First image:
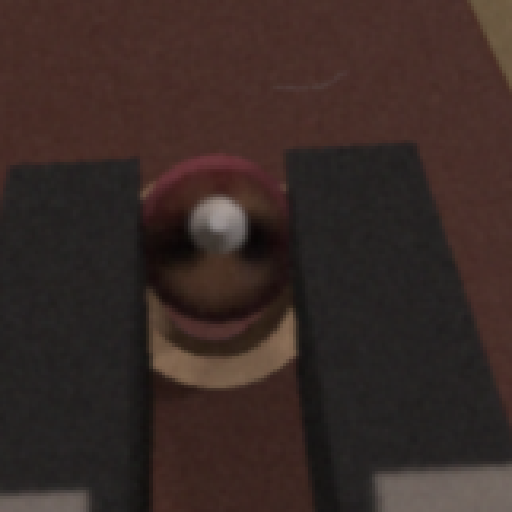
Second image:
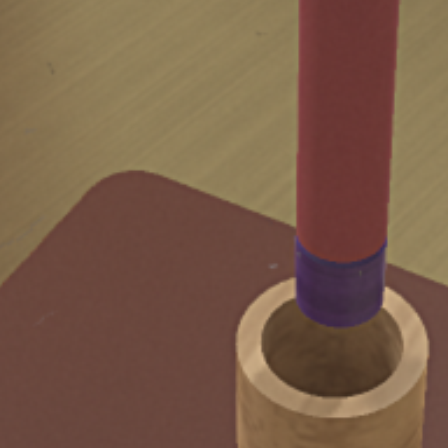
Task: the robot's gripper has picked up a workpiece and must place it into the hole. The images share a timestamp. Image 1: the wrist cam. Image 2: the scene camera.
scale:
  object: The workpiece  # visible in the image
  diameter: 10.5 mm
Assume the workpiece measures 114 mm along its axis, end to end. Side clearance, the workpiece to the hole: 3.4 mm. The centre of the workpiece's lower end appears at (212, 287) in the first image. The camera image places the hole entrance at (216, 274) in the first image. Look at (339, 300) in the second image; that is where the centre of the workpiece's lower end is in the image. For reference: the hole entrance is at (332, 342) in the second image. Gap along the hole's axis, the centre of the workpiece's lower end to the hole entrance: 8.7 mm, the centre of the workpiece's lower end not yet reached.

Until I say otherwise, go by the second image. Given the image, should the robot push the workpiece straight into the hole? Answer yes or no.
Yes. It's lined up and straight, so push it straight in.
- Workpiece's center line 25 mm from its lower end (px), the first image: (213, 278)
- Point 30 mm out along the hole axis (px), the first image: (217, 262)
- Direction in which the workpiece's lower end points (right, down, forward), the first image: [0.00, 0.24, 0.97]
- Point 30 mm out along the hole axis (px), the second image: (337, 155)
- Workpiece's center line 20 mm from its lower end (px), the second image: (343, 172)
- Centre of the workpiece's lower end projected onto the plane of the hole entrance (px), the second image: (337, 351)
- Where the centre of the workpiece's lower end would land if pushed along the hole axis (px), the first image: (212, 289)
